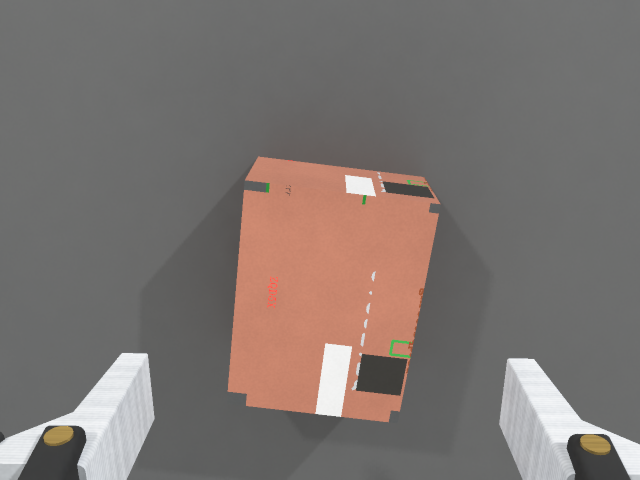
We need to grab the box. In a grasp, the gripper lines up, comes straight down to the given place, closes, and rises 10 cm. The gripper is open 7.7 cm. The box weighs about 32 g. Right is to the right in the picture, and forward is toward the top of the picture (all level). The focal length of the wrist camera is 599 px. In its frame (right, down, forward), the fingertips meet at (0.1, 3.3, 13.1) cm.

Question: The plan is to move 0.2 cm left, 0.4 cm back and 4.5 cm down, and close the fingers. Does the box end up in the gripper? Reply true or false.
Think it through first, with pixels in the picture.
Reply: Open fingertips: (189, 312) and (453, 316)
Their height above the table: 3.6 cm
Way in: clear.
Between the pads: nothing. They close 0.4 cm short of it.
Answer: false
